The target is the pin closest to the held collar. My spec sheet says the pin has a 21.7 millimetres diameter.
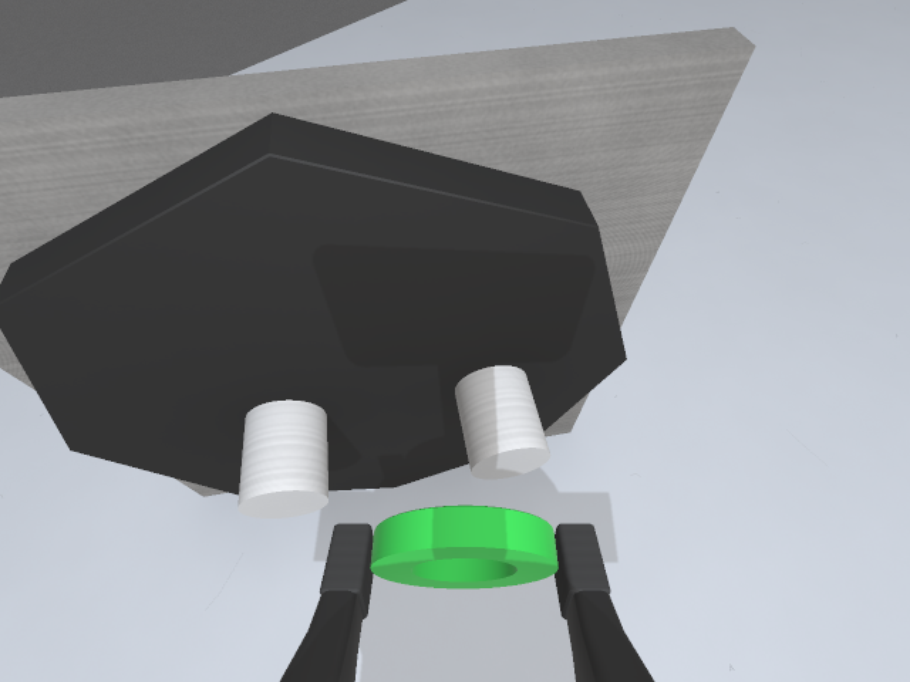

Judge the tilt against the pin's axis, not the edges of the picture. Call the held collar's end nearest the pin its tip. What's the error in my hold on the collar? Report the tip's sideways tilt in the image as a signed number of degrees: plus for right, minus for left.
10°
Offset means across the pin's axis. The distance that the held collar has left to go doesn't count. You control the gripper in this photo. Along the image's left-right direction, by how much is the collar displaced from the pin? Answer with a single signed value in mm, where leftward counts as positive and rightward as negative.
+15 mm
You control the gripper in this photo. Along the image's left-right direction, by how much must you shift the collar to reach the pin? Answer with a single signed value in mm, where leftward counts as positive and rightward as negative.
-15 mm
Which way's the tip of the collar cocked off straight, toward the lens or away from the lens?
Away
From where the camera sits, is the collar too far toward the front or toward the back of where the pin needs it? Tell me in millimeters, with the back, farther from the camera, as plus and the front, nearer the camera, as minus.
-4 mm
